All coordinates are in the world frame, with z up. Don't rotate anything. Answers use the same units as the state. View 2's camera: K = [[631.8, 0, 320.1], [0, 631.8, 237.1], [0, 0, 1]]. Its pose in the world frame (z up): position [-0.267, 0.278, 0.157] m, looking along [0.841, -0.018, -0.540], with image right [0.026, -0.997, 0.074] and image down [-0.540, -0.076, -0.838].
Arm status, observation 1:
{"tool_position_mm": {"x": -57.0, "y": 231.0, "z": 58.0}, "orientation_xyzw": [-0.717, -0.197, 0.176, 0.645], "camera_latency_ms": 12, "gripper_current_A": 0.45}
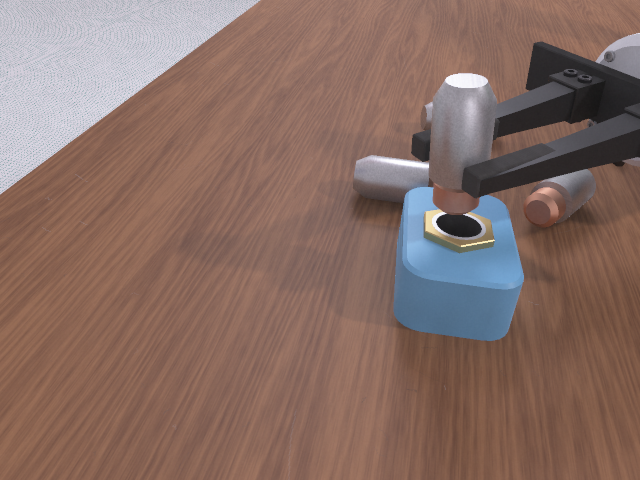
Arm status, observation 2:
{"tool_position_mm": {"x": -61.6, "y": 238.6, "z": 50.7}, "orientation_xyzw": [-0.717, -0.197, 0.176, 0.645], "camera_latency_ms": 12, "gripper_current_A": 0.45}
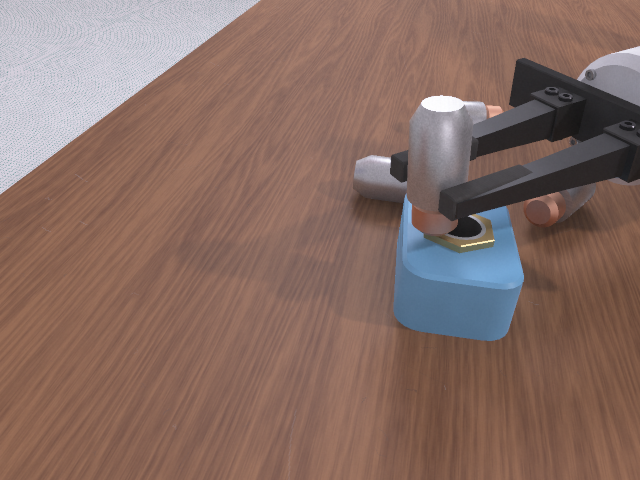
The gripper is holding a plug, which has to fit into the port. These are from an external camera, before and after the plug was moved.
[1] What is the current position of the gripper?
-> {"x": -61.6, "y": 238.6, "z": 50.7}
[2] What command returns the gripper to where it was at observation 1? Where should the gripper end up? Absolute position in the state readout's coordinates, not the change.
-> {"x": -57.0, "y": 231.0, "z": 58.0}
